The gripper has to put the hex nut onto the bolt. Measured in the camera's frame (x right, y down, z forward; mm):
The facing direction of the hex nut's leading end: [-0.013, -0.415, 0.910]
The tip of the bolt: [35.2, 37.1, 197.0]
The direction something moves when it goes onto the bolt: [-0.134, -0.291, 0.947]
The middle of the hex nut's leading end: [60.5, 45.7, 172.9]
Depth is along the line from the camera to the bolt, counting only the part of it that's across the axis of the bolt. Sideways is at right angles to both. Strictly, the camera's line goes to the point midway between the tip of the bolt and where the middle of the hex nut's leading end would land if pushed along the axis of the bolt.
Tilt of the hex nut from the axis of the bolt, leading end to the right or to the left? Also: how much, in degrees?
10° right

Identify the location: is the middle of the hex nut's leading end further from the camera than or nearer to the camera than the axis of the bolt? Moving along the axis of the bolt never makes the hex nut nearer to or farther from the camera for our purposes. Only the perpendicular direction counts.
further

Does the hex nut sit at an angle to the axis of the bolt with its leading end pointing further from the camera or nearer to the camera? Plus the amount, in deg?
2° nearer

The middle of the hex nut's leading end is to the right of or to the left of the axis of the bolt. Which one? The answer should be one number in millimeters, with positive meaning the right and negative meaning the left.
+17
